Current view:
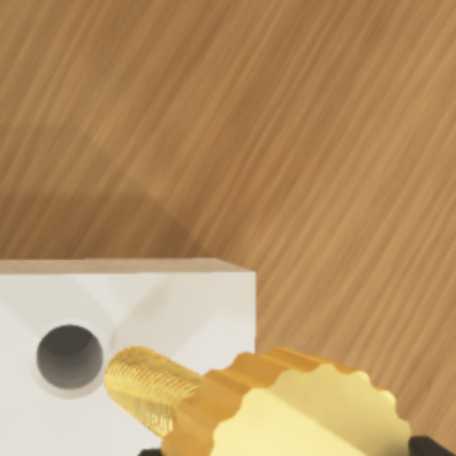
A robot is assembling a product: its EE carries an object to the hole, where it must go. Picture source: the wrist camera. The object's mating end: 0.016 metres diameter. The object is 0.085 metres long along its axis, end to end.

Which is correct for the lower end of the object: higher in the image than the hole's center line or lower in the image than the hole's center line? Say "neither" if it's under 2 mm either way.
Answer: Lower

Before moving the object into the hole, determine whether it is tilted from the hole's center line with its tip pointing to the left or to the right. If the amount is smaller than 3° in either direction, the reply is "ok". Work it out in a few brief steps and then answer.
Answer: Tip at (134, 377)
50 mm back along its center line: (218, 430)
If it were straight, that would be at (163, 433)
The difference has a component of 55.8 px to the right
At about 5.33 px/mm, that's 55.8 / 5.33 = 10.5 mm
Its back end leans asin(10.5 / 50) = 12° that way, so its tip points to the left
So: Left

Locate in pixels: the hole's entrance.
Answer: (70, 358)

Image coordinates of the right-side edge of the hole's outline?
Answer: (103, 357)

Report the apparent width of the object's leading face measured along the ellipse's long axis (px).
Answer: 60

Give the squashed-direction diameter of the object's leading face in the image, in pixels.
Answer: 56

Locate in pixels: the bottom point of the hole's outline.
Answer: (71, 391)

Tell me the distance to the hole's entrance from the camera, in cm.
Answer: 21.2 cm

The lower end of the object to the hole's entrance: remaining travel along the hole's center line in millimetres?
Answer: Unclear from nearly end-on: about 0 to 18 mm. A look from the side would help.

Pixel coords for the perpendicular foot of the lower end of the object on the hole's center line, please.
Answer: (72, 368)

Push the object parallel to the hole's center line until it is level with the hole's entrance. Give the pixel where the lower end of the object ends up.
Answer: (128, 366)
